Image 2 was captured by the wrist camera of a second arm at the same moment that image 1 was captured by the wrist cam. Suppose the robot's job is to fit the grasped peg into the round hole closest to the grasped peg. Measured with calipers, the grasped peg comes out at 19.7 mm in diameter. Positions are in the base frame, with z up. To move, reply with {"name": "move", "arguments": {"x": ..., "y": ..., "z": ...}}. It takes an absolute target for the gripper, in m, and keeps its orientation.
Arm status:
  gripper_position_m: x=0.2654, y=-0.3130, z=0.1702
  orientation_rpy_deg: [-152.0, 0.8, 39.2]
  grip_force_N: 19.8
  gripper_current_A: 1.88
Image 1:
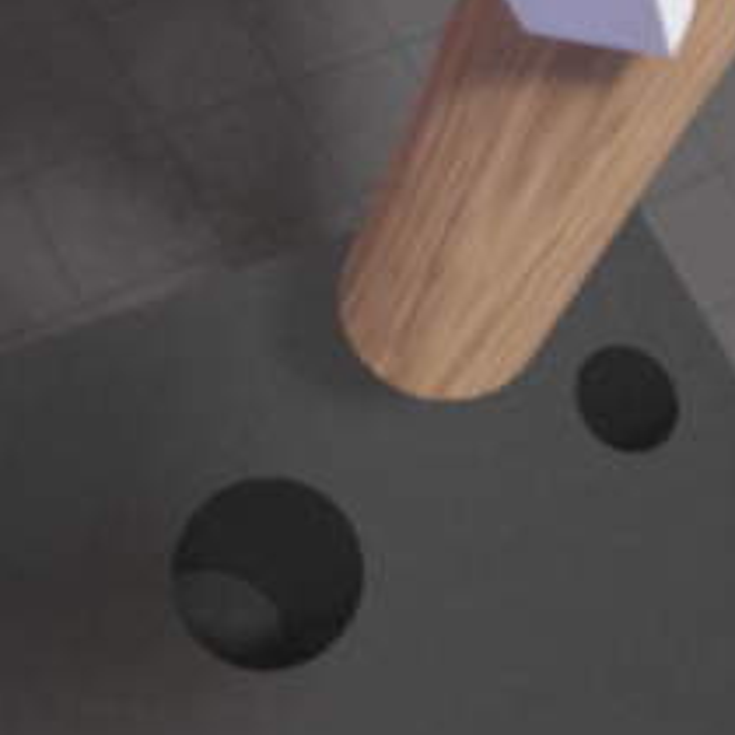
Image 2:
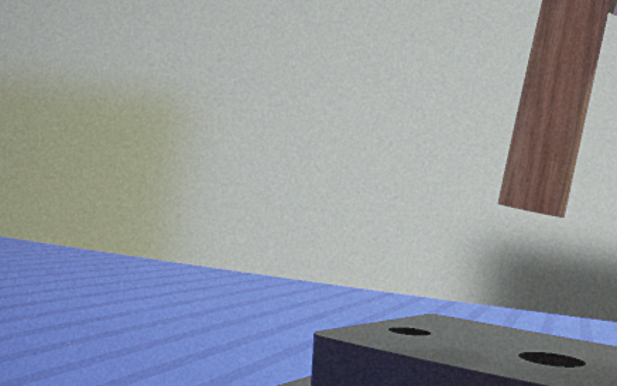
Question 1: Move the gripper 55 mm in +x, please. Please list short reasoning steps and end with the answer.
Now at x=0.2654, y=-0.3130, z=0.1702
Move by x=0.0550, y=0.0000, z=0.0000
x: 0.2654 + 0.0550 = 0.3204
y: -0.3130 + 0.0000 = -0.3130
z: 0.1702 + 0.0000 = 0.1702
Final answer: {"name": "move", "arguments": {"x": 0.3204, "y": -0.3130, "z": 0.1702}}
